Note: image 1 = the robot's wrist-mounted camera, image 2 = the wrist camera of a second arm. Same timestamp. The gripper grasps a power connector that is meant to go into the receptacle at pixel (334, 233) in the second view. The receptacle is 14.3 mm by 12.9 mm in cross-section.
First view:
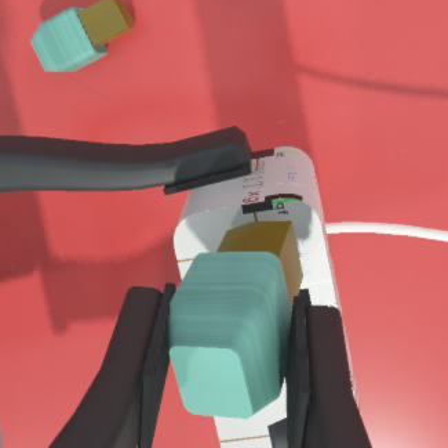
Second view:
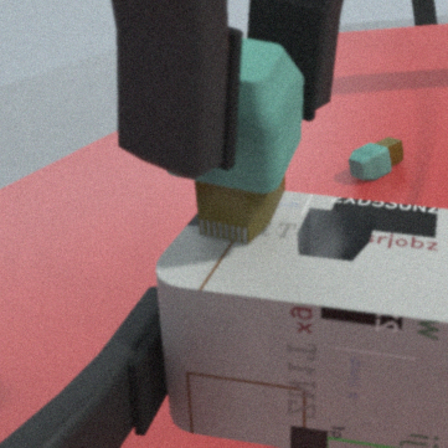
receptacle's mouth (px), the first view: (279, 321)
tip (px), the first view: (264, 248)
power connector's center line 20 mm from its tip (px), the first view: (234, 321)
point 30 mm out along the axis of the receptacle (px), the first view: (278, 442)
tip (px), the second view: (240, 210)
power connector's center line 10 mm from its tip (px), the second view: (237, 169)
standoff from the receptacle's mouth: 2.1 mm
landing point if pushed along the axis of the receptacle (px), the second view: (240, 220)
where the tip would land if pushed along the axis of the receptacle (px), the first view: (264, 242)
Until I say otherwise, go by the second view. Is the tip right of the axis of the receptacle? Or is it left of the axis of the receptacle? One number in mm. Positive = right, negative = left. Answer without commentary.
-16.6
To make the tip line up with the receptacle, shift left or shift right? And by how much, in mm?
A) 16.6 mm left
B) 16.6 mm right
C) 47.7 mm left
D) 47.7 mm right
B
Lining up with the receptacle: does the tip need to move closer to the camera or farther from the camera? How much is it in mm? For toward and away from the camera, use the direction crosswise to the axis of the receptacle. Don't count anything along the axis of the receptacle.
5.6 mm closer
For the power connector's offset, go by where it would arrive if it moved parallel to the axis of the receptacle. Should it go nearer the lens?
Yes
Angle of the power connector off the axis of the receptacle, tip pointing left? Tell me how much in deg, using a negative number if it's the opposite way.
1
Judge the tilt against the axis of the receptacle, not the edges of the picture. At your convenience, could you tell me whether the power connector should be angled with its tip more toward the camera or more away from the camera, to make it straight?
Toward
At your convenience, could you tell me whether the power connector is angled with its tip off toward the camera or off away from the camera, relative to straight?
Away
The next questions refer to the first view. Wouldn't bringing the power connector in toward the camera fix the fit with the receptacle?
No
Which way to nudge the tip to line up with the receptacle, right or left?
right
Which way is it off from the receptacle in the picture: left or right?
Left
